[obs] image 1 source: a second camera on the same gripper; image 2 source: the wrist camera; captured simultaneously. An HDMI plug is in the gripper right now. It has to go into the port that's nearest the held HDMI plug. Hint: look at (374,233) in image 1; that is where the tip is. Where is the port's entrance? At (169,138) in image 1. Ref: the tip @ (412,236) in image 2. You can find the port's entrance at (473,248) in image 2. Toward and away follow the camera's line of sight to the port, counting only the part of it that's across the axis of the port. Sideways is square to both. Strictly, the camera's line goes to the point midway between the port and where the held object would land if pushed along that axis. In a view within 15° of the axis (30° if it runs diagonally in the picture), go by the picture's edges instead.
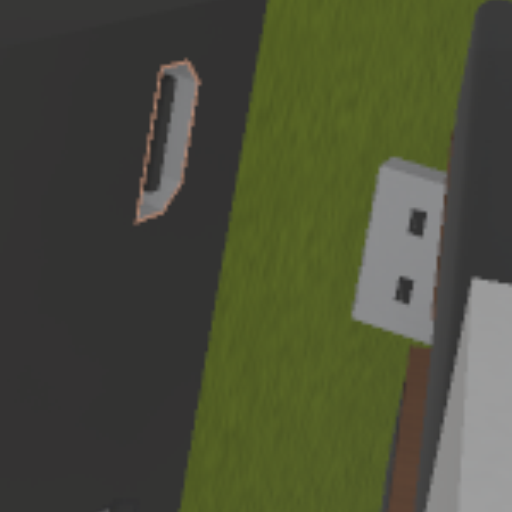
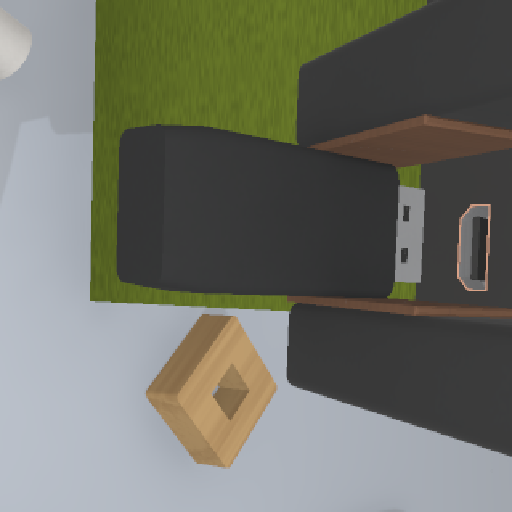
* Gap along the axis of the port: 24 mm
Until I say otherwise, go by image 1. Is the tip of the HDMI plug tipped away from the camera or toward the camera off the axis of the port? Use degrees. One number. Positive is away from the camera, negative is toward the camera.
-12
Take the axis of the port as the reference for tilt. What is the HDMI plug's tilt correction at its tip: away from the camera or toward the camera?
The tip needs 12° away from the camera.
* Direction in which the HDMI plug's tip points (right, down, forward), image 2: [0.66, -0.02, 0.75]
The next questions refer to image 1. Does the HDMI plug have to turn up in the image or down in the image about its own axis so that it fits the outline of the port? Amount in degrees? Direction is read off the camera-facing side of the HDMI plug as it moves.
Down, 1 deg
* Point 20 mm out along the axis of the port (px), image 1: (340,217)
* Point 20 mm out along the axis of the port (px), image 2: (423,238)
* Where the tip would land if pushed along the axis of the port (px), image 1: (169,139)
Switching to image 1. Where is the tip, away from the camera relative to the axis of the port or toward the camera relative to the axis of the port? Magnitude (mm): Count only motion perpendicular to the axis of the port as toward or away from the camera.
0 mm
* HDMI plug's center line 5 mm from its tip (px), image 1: (428,250)
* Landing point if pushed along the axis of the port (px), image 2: (473,248)
